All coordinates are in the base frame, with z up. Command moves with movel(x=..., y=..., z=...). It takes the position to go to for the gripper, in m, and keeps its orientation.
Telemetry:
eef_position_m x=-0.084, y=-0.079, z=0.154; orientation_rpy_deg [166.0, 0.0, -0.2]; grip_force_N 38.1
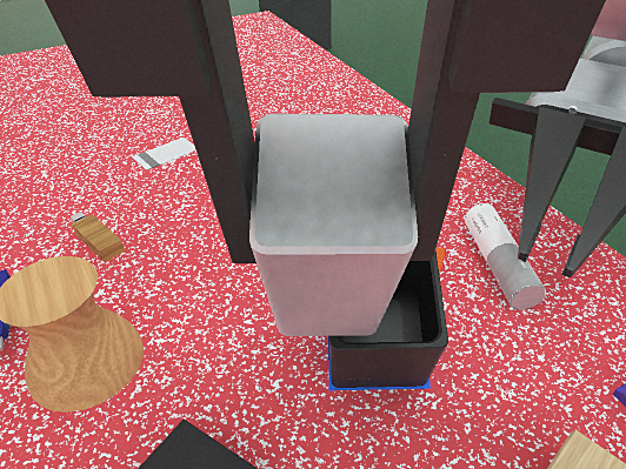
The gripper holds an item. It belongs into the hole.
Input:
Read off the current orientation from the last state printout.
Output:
[166.0, 0.0, -0.2]
